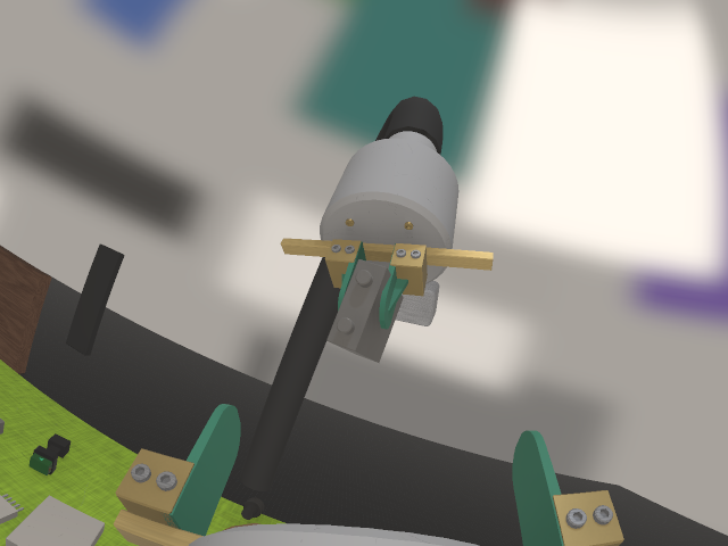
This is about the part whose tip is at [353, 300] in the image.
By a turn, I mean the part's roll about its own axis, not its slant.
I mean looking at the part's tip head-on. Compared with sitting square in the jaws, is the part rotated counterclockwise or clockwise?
clockwise

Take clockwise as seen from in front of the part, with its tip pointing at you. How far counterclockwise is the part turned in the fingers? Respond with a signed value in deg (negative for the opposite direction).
-12

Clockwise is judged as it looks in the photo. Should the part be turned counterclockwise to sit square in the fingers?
yes
